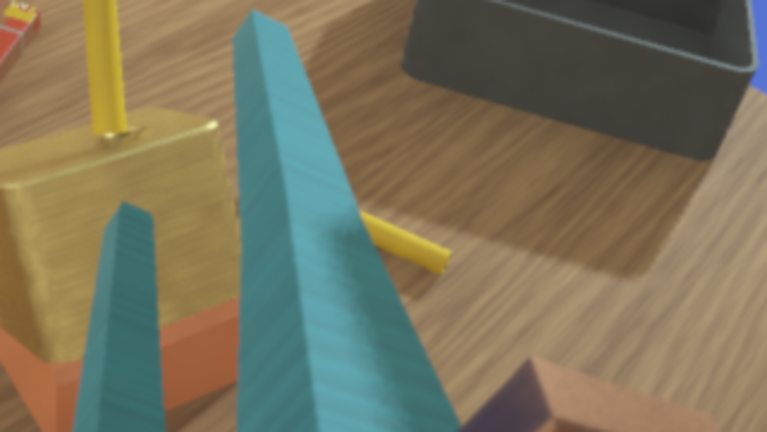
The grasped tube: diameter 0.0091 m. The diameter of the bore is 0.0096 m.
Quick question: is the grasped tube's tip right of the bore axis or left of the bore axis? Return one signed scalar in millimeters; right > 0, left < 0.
-4
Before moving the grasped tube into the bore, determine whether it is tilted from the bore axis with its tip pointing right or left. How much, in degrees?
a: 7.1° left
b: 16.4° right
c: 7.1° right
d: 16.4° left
a
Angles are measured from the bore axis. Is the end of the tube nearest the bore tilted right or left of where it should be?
left
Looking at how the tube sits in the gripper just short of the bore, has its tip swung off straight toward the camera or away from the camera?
Its tip has swung 8.0° toward the camera.
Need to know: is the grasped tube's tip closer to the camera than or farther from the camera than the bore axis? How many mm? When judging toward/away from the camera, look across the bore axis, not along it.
Hard to tell from this view: probably between 9 mm closer and 4 mm farther. I'd look again from closer, or from another side.
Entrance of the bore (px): (125, 131)
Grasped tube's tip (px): (109, 132)
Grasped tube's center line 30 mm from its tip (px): (101, 23)
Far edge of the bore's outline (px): (124, 128)
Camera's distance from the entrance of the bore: 31.1 cm
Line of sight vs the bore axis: 77.4°
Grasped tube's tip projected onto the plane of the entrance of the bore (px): (111, 140)
